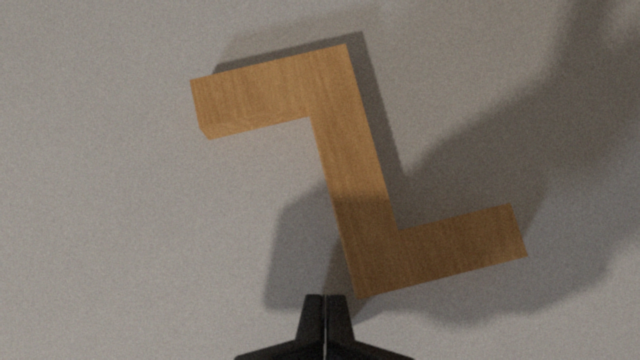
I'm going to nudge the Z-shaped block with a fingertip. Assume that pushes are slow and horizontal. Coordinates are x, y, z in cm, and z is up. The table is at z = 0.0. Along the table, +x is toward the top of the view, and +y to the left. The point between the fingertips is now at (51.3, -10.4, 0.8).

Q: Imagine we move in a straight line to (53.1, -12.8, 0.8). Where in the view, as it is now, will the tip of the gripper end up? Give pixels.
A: (395, 264)

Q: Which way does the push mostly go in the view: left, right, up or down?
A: right

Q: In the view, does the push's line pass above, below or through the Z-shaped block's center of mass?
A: Below it

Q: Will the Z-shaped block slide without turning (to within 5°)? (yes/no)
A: no
